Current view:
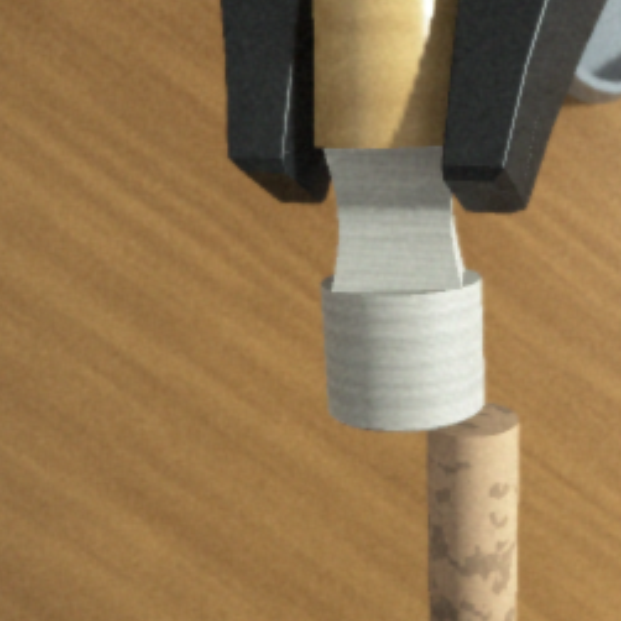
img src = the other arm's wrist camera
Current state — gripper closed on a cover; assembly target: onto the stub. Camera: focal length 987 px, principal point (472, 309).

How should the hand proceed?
Swing the cover's rear end 3° toward the camera, pivoting on its leading end. Shift the cover 5.8 mm right and 1.6 mm toward the camera. Then push it straight on.
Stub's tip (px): (472, 418)
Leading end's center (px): (406, 406)
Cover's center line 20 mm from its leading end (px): (397, 180)
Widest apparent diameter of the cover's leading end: 155 px
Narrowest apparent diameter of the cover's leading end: 49 px
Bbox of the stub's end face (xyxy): [426, 401, 518, 437]
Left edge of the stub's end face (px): (426, 419)

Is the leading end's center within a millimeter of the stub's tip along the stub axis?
Yes
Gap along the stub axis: 0.6 mm
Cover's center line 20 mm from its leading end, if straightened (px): (402, 182)
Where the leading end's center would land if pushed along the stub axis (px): (406, 412)
